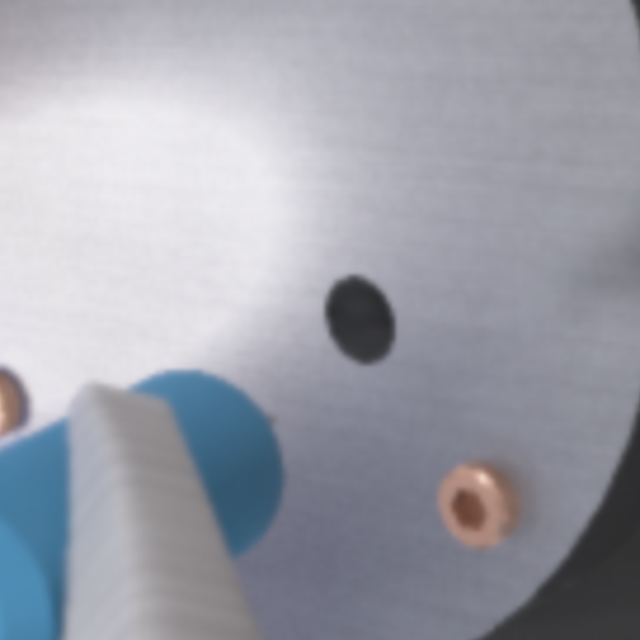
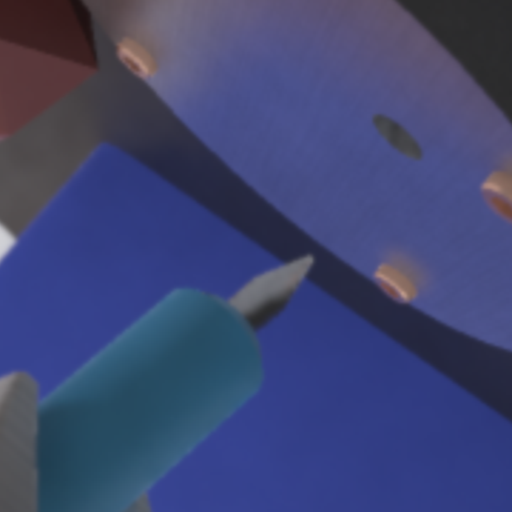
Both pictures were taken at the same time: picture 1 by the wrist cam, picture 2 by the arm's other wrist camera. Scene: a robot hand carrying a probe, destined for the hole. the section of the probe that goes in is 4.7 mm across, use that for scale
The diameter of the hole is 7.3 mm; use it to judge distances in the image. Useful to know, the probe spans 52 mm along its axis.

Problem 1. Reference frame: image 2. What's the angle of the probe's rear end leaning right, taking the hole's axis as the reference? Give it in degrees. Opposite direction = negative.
-7
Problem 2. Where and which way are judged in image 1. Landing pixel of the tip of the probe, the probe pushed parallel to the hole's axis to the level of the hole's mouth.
(429, 350)
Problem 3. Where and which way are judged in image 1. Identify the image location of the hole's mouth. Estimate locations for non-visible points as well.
(359, 320)
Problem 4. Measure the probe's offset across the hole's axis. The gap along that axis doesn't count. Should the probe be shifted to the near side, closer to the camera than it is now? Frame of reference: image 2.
No
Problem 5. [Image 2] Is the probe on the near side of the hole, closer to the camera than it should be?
Yes
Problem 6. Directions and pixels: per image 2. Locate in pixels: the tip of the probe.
(310, 258)
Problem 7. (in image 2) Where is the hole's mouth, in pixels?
(397, 137)
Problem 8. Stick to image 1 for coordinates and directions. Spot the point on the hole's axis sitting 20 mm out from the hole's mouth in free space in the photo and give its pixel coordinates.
(185, 392)
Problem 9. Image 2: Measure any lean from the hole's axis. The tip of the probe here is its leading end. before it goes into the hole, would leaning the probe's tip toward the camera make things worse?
no
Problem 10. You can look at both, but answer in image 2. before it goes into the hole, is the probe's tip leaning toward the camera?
no
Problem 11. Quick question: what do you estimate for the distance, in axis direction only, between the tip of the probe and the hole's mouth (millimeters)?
18 mm
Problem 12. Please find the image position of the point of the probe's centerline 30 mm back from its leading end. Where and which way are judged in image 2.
(116, 426)
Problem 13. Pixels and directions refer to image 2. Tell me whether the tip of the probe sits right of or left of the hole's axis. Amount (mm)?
right, 2 mm
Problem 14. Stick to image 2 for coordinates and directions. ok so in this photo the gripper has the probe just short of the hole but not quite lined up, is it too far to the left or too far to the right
too far to the right
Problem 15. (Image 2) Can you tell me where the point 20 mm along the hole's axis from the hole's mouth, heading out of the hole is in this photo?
(279, 272)
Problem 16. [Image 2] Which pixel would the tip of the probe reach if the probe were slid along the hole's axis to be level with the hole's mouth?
(422, 130)
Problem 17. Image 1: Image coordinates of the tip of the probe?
(273, 419)
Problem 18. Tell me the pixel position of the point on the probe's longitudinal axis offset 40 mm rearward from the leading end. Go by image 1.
(26, 563)
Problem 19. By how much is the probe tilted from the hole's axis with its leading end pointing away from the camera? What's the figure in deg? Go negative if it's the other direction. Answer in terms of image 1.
22
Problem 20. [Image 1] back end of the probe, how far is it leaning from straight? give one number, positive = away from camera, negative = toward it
-22°
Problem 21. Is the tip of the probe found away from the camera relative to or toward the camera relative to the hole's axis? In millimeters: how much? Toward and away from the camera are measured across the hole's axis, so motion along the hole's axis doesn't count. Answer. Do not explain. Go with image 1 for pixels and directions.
toward, 6 mm
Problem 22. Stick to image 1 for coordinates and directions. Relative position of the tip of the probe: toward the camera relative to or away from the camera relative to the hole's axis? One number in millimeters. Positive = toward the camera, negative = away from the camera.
6
